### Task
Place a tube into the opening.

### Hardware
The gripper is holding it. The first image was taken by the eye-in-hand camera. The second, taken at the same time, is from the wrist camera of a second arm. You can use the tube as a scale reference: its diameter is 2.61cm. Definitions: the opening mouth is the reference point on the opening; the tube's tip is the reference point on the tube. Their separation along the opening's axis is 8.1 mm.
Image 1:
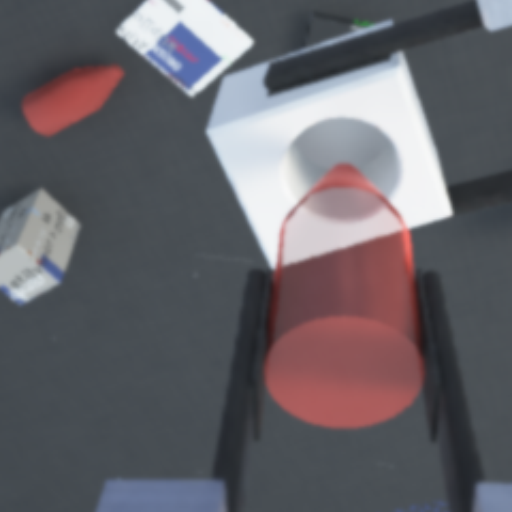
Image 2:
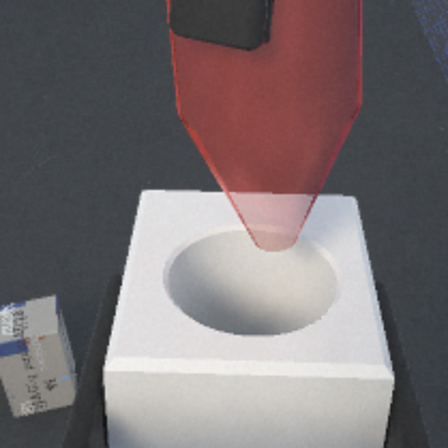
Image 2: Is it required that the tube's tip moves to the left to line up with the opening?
yes
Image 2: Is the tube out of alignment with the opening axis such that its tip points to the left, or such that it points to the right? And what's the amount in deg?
5 degrees right
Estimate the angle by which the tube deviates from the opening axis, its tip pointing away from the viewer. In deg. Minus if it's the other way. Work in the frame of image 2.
-2
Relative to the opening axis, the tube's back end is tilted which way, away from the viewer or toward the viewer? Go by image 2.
away
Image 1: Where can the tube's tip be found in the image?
[343, 174]
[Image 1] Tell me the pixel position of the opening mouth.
[341, 171]
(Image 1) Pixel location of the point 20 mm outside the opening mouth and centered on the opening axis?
[342, 215]
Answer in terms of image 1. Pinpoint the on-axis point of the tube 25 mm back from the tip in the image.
[343, 245]
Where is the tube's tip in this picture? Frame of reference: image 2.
[275, 240]
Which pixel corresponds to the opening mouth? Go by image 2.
[252, 274]
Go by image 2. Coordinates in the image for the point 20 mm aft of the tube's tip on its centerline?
[269, 124]
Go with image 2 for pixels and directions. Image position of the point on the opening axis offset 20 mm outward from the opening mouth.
[257, 169]
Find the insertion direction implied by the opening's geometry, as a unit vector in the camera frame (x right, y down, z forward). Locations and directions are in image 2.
[-0.03, 0.87, 0.49]
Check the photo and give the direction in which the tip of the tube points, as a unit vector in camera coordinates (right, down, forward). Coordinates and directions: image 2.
[0.06, 0.89, 0.45]
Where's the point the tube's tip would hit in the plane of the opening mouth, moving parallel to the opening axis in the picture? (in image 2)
[272, 281]
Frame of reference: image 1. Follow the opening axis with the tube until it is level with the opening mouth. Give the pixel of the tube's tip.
[343, 158]
